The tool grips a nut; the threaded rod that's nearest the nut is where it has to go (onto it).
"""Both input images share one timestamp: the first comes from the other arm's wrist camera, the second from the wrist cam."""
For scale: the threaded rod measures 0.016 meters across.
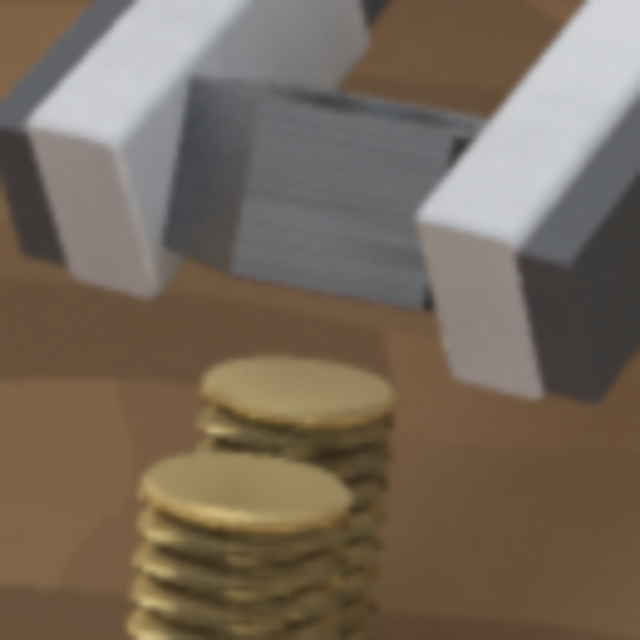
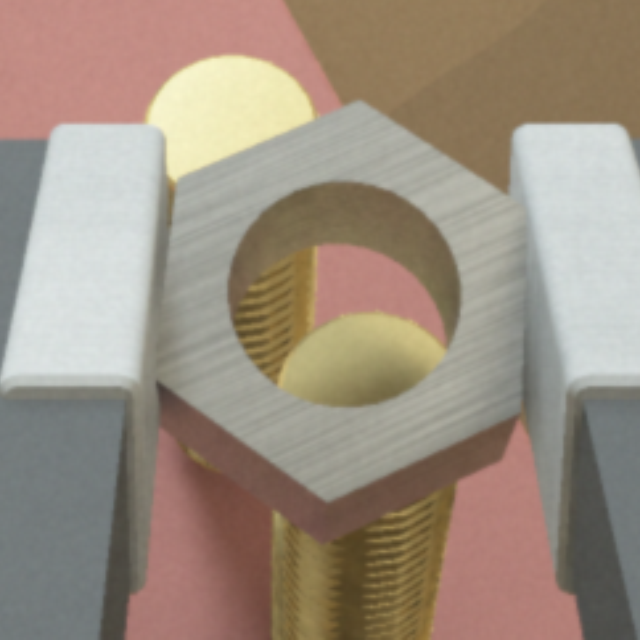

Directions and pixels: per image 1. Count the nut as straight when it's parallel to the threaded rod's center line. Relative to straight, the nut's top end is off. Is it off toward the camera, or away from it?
away
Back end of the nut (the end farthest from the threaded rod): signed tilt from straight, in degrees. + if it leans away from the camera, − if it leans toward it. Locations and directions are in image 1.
8°
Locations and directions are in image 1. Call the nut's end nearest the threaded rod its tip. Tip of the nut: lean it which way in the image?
Right
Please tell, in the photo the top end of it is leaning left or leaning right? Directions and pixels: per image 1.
right
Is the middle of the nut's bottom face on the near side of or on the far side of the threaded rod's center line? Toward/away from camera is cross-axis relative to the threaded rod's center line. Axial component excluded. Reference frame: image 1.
near side
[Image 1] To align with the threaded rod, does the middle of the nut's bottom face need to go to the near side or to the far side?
far side
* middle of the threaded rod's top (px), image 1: (300,383)
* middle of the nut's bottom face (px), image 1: (344,280)
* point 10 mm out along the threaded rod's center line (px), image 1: (312,261)
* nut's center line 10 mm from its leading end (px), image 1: (366,154)
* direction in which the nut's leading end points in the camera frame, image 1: [-0.17, 0.98, 0.08]
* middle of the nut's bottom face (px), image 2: (337,348)
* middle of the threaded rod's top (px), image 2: (372,397)
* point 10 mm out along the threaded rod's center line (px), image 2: (377,340)
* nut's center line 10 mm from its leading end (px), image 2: (342,307)
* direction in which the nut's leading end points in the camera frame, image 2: [-0.01, 0.50, 0.87]
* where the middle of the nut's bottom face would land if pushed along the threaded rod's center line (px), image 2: (334,399)
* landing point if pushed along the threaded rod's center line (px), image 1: (333,391)
